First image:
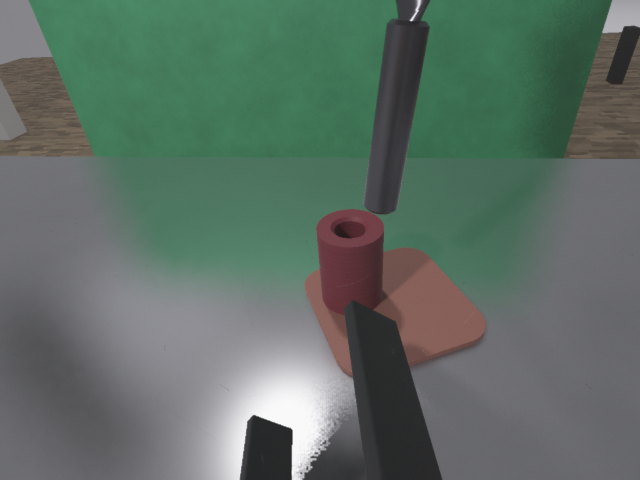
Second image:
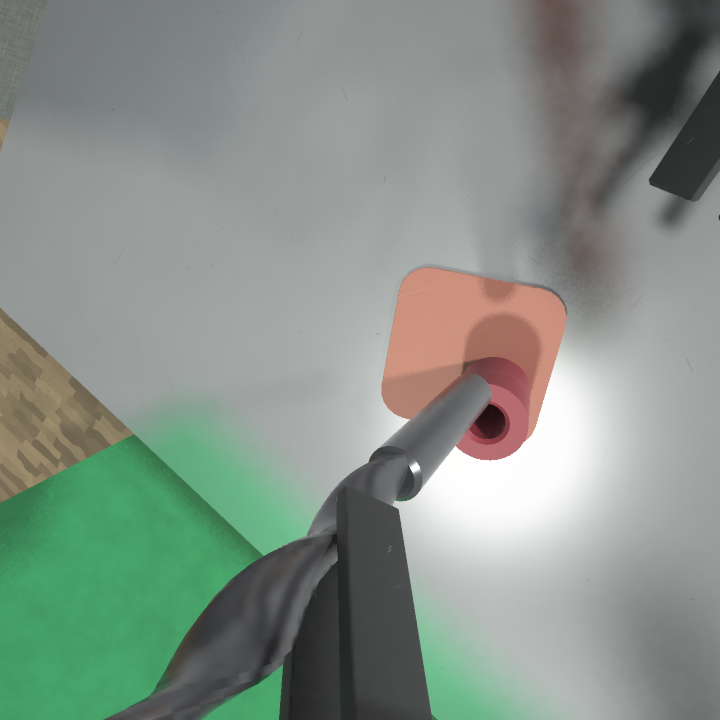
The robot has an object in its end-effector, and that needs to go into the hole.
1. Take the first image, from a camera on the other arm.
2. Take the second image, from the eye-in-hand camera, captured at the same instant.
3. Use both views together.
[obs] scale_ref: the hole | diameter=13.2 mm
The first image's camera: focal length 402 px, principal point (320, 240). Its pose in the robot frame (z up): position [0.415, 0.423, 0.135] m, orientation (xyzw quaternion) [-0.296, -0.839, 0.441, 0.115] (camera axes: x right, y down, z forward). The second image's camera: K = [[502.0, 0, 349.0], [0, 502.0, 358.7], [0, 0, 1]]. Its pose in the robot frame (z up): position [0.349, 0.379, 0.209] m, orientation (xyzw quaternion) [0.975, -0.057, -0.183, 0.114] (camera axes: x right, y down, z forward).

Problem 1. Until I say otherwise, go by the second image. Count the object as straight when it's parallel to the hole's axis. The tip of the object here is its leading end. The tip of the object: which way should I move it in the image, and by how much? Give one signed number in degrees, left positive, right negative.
8°
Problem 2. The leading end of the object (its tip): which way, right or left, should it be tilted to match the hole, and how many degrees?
Left, 8°
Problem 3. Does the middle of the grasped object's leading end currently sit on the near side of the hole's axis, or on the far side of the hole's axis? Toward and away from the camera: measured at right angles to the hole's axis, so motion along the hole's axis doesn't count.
near side
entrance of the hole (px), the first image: (349, 226)
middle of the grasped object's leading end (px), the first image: (379, 208)
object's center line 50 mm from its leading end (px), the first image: (402, 59)
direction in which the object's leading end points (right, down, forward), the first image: [-0.06, 0.85, 0.52]
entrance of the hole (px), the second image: (485, 422)
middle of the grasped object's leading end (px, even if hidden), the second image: (472, 391)
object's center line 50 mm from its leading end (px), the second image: (410, 456)
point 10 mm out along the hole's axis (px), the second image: (482, 433)
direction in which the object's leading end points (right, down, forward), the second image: [0.48, -0.24, 0.84]
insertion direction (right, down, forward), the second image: [0.34, -0.24, 0.91]
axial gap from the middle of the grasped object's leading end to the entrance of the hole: 16.0 mm
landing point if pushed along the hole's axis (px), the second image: (477, 377)
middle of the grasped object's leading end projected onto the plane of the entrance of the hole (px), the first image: (378, 243)
